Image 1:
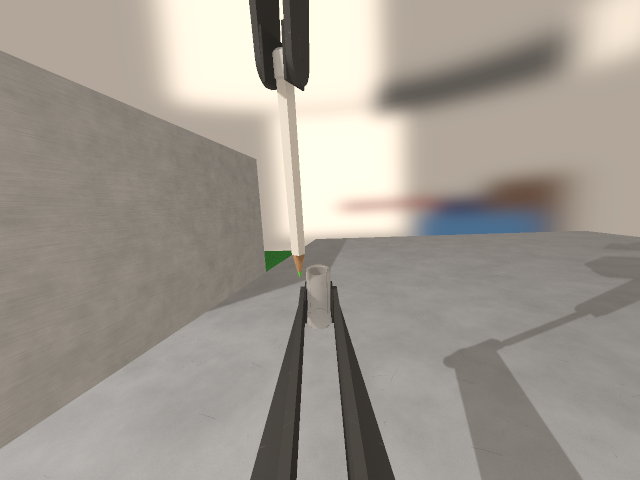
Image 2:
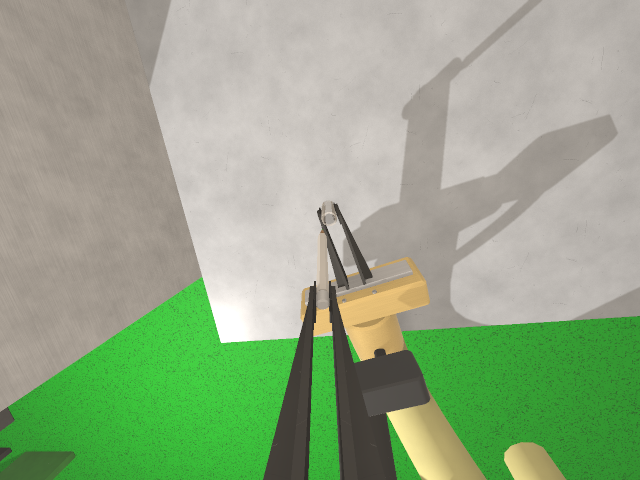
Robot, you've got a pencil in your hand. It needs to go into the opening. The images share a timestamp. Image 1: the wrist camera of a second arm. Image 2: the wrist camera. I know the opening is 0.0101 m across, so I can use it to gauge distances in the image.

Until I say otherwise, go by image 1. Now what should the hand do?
Tilt the pencil's rear end 2° away from the viewer, pivoting on its leading end. Move the pencil 9.9 mm to the right and 6.8 mm away from the viewer. Then slide it straight in.
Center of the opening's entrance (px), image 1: [318, 270]
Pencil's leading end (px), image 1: [300, 276]
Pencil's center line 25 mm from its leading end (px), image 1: [296, 232]
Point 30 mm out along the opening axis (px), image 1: [316, 218]
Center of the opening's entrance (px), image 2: [329, 219]
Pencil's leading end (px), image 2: [322, 229]
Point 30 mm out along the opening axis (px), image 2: [330, 232]
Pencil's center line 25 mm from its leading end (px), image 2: [322, 242]
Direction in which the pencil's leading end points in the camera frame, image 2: [0.00, -0.47, 0.88]
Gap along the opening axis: 0.2 mm
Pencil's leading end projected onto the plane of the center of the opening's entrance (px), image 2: [322, 229]
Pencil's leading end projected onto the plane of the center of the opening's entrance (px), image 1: [300, 276]
